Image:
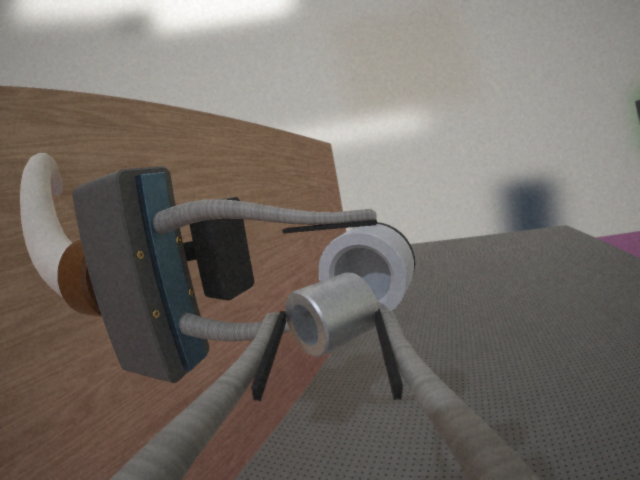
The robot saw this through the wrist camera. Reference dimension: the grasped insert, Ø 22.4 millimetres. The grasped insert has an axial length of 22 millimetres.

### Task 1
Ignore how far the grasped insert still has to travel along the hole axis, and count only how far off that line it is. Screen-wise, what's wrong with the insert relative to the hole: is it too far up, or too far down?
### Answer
It's too far down on the screen.
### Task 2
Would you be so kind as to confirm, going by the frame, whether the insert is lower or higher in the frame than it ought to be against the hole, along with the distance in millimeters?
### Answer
Lower, 3.4 mm
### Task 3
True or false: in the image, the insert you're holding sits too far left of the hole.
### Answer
False
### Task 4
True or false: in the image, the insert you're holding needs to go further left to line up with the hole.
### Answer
True
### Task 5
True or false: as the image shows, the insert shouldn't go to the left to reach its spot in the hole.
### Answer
False
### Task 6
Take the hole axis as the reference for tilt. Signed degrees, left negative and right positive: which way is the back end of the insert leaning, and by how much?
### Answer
-27°
